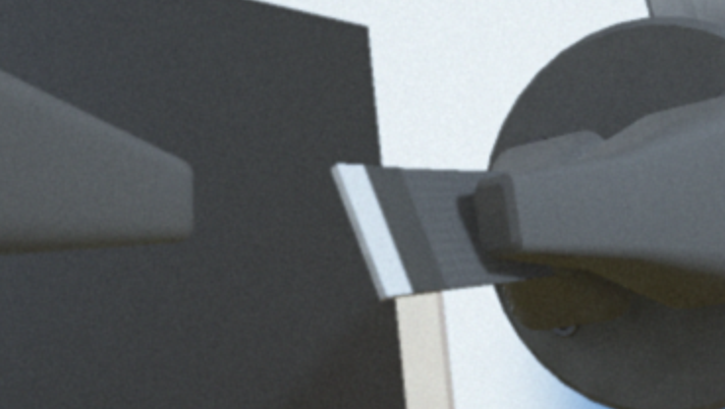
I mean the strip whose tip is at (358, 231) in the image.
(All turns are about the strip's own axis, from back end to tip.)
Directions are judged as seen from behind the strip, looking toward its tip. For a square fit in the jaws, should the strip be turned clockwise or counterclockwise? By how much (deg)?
Counterclockwise, 16 degrees
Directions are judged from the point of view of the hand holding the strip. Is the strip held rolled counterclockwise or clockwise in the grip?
Clockwise
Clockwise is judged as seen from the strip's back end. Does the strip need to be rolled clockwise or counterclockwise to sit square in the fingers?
Counterclockwise
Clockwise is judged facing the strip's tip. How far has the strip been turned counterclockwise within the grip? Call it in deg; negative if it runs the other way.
16
